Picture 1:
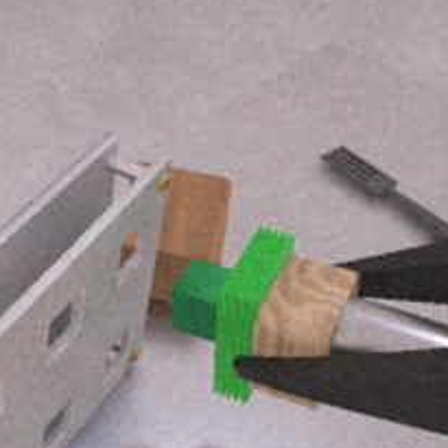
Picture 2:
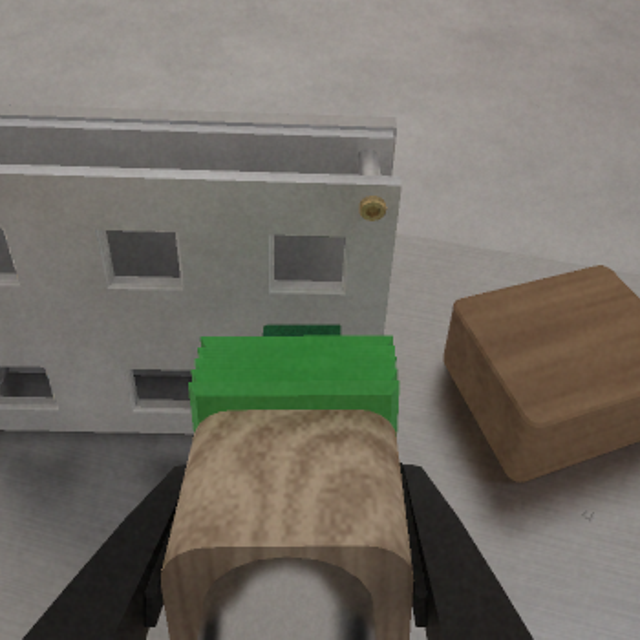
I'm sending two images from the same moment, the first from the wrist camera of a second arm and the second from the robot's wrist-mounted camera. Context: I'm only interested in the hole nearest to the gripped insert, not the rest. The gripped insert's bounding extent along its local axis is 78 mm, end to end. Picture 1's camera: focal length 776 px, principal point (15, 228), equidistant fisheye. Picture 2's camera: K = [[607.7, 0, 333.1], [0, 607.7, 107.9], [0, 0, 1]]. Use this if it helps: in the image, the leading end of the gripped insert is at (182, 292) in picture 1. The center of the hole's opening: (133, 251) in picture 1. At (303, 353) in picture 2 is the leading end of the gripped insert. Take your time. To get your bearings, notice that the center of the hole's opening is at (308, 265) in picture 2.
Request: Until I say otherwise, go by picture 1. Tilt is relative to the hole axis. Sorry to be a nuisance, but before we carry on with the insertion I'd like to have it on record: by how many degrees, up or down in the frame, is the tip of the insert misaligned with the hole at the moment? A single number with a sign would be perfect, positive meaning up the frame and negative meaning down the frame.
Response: -6°

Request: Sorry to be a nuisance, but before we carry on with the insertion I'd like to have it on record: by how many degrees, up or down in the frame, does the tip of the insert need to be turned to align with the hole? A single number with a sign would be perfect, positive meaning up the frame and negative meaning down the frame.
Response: +6°

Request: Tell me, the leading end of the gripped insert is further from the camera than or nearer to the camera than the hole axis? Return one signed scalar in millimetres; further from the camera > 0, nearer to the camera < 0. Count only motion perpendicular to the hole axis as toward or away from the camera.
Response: 4.7

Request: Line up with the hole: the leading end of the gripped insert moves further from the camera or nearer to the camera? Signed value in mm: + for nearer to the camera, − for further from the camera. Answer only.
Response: 4.7

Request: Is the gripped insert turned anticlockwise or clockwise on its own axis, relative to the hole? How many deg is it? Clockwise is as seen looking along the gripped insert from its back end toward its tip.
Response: Anticlockwise, 2°

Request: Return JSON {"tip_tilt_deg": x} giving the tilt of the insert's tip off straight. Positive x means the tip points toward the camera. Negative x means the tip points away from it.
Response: {"tip_tilt_deg": -6}
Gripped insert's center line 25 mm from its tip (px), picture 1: (262, 318)
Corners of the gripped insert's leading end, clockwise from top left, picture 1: (192, 259), (192, 296), (171, 326), (170, 289)
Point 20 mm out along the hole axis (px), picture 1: (195, 278)
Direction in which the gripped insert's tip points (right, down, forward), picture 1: [-0.81, -0.25, 0.53]
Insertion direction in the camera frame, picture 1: [-0.82, -0.37, 0.44]
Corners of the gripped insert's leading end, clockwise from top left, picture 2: (266, 324), (339, 324), (338, 380), (269, 380)
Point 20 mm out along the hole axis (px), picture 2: (304, 342)
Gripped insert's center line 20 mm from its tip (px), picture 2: (298, 440)
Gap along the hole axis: 17.0 mm
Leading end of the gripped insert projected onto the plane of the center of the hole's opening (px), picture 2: (306, 288)
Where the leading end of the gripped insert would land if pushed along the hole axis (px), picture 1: (130, 269)
